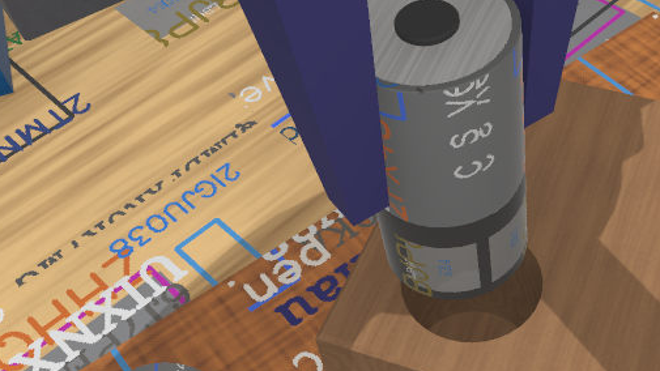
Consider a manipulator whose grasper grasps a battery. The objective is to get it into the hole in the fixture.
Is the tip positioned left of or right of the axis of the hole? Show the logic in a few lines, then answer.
Tip at (456, 241), hole at (471, 280)
Gap along the axis ≈ 7.7 mm
Pushed straight in, it lands at (457, 266)
Its miss has a component of 13.4 px left
Scale that way ≈ 5.29 px/mm
Offset = 13.4 / 5.29 = 2.5 mm
Final answer: Left
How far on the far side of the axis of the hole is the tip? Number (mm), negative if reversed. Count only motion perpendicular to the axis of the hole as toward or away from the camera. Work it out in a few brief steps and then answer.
Tip at (456, 241), hole at (471, 280)
Gap along the axis ≈ 7.7 mm
Pushed straight in, it lands at (457, 266)
Its miss has a component of 15.3 px farther from the camera
Scale that way ≈ 4.33 px/mm
Offset = 15.3 / 4.33 = 3.5 mm
Final answer: +3.5
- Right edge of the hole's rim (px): (542, 278)
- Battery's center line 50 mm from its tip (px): (427, 25)
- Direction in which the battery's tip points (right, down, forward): [0.08, 0.60, 0.79]
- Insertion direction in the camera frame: [0.03, 0.61, 0.79]
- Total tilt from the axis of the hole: 3°
